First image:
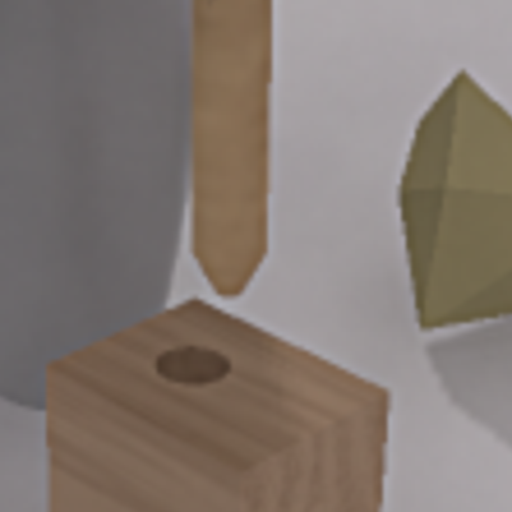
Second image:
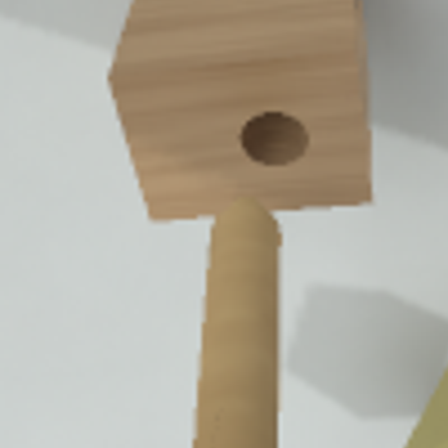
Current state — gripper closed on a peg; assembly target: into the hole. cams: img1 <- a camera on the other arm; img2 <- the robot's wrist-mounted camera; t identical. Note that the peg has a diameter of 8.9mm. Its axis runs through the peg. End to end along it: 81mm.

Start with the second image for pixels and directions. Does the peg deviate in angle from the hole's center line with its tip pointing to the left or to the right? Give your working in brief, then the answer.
Tip at [247, 205]
30 mm back along its center line: [238, 386]
If it were straight, that would be at [229, 385]
The difference has a component of 8.9 px to the right
At about 9.15 px/mm, that's 8.9 / 9.15 = 1.0 mm
Its tail end leans asin(1.0 / 30) = 2° that way, so its tip points to the left
Answer: left
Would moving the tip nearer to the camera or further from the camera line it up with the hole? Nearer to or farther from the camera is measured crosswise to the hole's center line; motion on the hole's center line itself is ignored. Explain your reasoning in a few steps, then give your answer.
The second image: tip at [247, 205], hole at [274, 139]
The first image: tip at [228, 291], hole at [192, 365]
Let g be the gap along the axis, d the offset away from the second image's camera, and s the offset to the right in the second image
s ≈ -2.8 mm
In the second image it looks 8.8 mm out along the axis: 0.6 g + 0.8 d + 0.01 s = 8.8
In the first image it looks 8.9 mm out along the axis: 0.87 g + 0.27 d + 0.42 s = 8.9
Solving: g = 10.6 mm, d = 3.1 mm
Answer: nearer
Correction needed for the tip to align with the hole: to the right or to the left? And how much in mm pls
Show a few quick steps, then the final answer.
Tip at [247, 205], hole at [274, 139]
Gap along the axis ≈ 10.6 mm
Pushed straight in, it lands at [252, 155]
Its miss has a component of 20.4 px to the left
Scale that way ≈ 7.36 px/mm
Offset = 20.4 / 7.36 = 2.8 mm
Answer: 2.8 mm right
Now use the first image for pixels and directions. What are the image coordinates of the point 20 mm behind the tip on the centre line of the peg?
[230, 133]
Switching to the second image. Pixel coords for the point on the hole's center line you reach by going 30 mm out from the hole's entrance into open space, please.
[261, 298]
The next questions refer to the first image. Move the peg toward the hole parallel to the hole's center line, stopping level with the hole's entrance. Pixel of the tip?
[226, 369]
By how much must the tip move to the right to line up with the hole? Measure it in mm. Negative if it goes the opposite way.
-4.1
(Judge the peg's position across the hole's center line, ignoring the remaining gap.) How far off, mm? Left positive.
-4.1 mm
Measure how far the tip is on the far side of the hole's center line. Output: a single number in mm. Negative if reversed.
-0.6
